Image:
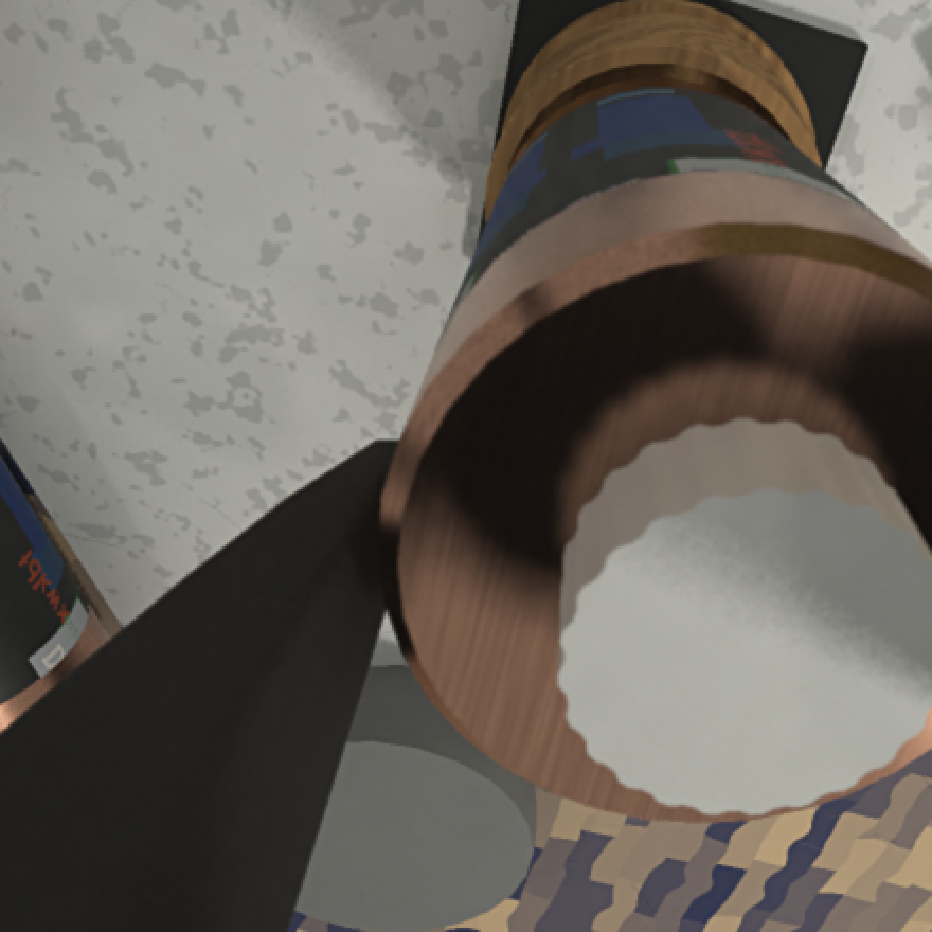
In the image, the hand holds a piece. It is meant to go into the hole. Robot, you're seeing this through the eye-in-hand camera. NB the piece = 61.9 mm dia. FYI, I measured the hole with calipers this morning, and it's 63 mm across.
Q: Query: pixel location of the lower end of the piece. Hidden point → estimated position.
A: (656, 245)

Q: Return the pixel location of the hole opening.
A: (658, 225)

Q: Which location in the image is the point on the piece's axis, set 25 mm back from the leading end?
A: (665, 281)

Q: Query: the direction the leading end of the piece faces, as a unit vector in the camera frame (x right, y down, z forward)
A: [-0.12, -0.43, 0.90]

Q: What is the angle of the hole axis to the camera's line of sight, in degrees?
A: 20

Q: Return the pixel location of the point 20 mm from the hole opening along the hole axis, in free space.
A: (657, 262)

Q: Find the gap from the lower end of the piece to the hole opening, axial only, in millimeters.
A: 10.3

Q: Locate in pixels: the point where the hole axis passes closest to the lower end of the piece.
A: (657, 243)

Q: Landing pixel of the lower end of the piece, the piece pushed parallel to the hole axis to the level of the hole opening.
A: (657, 227)

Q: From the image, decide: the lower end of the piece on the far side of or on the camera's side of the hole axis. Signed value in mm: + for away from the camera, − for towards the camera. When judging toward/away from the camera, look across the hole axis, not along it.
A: 0.4

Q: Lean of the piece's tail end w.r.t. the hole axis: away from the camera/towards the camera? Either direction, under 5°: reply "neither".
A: towards

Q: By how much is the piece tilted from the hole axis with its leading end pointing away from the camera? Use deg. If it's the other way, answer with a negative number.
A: 7

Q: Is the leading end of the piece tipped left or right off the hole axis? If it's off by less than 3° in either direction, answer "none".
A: left

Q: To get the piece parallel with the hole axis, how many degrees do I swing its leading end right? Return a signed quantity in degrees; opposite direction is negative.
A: 4
